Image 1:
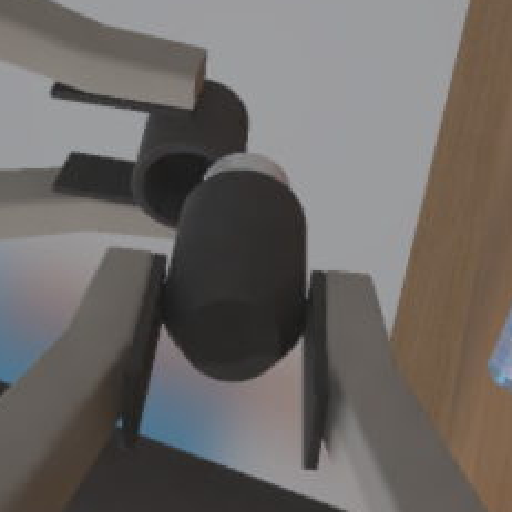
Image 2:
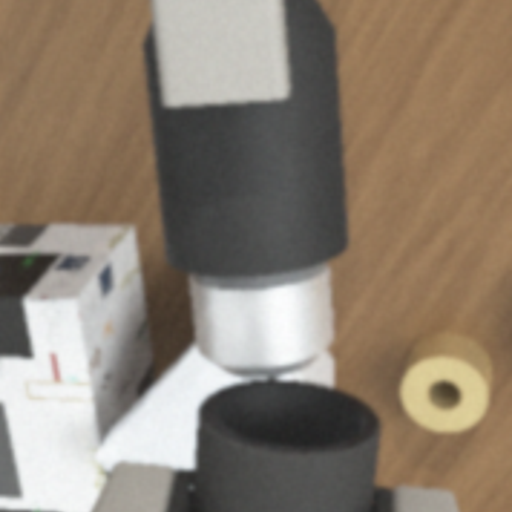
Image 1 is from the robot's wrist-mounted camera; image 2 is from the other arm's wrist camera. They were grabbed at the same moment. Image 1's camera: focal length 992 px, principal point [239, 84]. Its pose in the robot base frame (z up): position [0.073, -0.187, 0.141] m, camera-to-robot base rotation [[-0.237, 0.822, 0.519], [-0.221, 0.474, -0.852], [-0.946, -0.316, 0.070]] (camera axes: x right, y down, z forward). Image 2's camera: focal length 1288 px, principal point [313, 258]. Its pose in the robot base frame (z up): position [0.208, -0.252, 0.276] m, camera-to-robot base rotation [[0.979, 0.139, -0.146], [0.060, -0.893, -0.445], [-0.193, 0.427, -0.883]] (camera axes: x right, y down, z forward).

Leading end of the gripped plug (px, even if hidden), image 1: [247, 186]
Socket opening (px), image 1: [186, 189]
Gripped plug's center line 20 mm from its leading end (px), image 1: [241, 244]
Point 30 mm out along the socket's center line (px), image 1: [166, 303]
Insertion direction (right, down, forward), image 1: [0.06, -0.52, 0.85]
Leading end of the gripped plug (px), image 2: [267, 360]
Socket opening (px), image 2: [290, 414]
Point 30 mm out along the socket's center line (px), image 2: [314, 152]
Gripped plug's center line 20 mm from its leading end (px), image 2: [253, 198]
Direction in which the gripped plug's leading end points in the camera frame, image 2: [0.07, 0.95, 0.30]
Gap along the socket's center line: 2 mm
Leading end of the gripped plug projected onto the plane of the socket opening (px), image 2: [265, 373]
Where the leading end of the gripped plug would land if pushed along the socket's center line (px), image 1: [247, 180]
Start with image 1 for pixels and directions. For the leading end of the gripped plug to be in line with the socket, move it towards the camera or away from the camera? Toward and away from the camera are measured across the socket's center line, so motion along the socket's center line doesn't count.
Away
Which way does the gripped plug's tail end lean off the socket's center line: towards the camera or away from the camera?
Towards
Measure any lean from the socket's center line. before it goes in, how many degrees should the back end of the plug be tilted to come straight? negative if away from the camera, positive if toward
-9°
